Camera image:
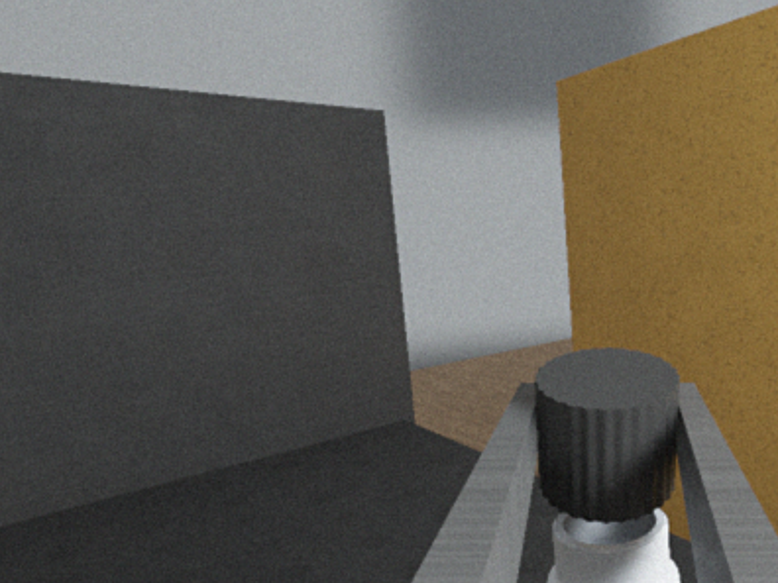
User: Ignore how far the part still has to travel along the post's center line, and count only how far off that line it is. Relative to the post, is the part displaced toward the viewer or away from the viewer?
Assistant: Away from the viewer

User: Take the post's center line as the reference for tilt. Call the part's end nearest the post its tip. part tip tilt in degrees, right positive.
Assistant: -3

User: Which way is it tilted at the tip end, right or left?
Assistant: left

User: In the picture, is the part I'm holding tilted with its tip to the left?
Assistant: Yes

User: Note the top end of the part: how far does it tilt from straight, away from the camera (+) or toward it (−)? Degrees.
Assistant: -12°

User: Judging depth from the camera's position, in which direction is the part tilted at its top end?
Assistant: Toward the camera's position
